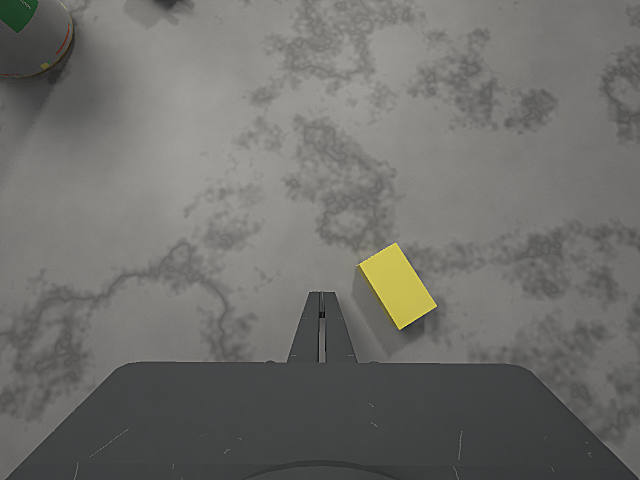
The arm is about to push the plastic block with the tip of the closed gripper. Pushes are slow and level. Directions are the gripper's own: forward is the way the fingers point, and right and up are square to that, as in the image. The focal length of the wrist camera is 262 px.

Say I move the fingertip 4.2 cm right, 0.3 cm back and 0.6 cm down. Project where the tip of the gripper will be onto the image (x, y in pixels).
(389, 305)

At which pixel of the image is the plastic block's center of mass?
(393, 284)

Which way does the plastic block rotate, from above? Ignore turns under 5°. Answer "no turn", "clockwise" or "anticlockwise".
anticlockwise
